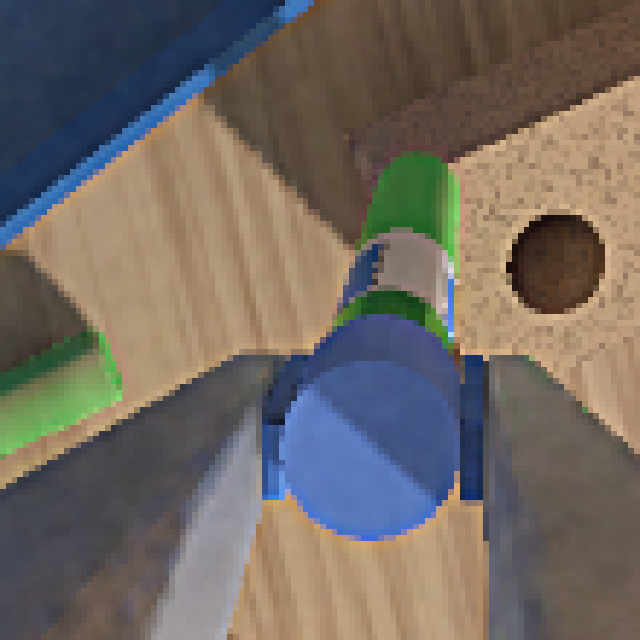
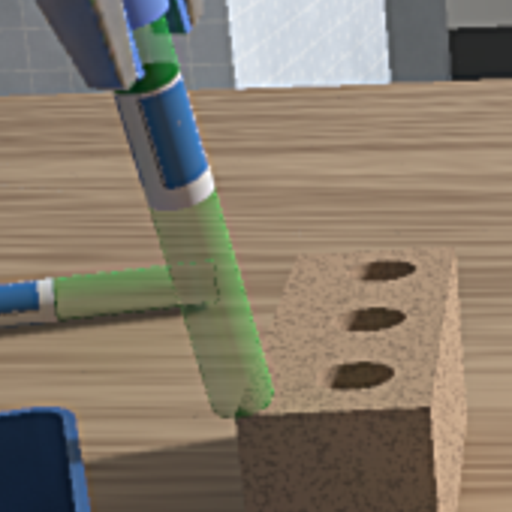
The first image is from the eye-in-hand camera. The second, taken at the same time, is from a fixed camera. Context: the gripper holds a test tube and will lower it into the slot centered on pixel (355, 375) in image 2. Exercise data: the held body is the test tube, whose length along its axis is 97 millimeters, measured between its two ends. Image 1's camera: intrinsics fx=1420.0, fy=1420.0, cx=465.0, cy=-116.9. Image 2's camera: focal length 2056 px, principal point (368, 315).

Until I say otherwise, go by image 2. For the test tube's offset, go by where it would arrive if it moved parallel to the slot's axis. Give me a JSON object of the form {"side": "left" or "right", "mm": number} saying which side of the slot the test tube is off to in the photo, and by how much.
{"side": "left", "mm": 22.7}
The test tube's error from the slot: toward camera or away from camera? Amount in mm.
Toward camera, 13.3 mm.
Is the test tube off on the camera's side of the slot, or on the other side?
the camera's side
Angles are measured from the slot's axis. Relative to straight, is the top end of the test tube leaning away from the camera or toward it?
It leans 13 degrees toward the camera.
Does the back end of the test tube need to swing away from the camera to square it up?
Yes
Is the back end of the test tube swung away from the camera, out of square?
No
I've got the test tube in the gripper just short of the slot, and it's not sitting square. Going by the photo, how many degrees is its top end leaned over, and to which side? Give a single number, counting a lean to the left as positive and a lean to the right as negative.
9°
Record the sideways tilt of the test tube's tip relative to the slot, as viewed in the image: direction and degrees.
Right, 9°
